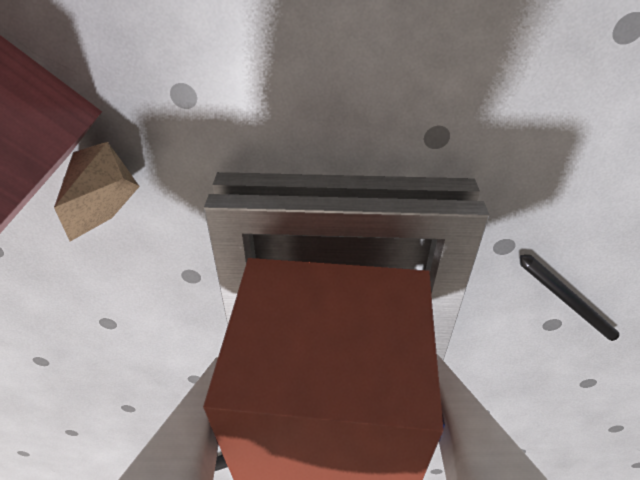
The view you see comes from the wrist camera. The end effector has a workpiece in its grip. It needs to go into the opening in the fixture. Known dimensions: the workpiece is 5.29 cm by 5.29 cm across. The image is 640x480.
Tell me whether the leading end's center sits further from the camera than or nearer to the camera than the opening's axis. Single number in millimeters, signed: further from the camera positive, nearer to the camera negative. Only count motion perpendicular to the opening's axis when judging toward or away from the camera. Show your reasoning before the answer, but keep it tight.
Leading end at (336, 317), opening at (339, 303)
Gap along the axis ≈ 4.8 mm
Pushed straight in, it lands at (336, 306)
Its miss has a component of 3.3 px further from the camera
Scale that way ≈ 1.95 px/mm
Offset = 3.3 / 1.95 = 1.7 mm
Answer: 1.7
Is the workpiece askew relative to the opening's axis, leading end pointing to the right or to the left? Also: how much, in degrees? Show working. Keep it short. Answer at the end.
Leading end at (336, 317)
30 mm back along its center line: (327, 403)
If it were straight, that would be at (335, 401)
The difference has a component of 7.5 px to the left
At about 3.53 px/mm, that's 7.5 / 3.53 = 2.1 mm
Its rear end leans asin(2.1 / 30) = 4° that way, so its leading end points to the right
Answer: 4 deg right
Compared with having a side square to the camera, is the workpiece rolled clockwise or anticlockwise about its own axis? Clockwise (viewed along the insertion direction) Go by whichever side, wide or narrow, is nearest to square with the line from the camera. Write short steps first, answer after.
Across its leading end, its midline runs from (257, 311) to (416, 324)
Square to the camera, that would run from (257, 309) to (416, 326)
So it's rolled about 3° anticlockwise
Answer: Anticlockwise
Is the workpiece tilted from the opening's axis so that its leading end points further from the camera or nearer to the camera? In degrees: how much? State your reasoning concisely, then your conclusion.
Leading end at (336, 317)
30 mm back along its center line: (327, 403)
If it were straight, that would be at (335, 401)
The difference has a component of 3.1 px further from the camera
At about 1.84 px/mm, that's 3.1 / 1.84 = 1.7 mm
Its rear end leans asin(1.7 / 30) = 3° that way, so its leading end points nearer to the camera
Answer: 3 deg nearer
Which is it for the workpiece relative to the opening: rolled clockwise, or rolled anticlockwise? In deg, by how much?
1 deg anticlockwise
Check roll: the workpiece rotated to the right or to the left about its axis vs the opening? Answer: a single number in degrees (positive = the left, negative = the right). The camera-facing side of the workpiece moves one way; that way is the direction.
1
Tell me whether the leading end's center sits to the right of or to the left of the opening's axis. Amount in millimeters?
1.1 mm left
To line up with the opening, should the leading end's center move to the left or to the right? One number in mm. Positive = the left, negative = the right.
-1.1
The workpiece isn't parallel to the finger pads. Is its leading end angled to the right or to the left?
Right
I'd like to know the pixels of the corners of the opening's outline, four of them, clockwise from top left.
(247, 237), (438, 243), (412, 355), (262, 350)
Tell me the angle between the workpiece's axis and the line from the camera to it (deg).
54
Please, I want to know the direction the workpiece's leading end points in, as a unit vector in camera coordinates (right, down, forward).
[0.11, -0.69, 0.71]
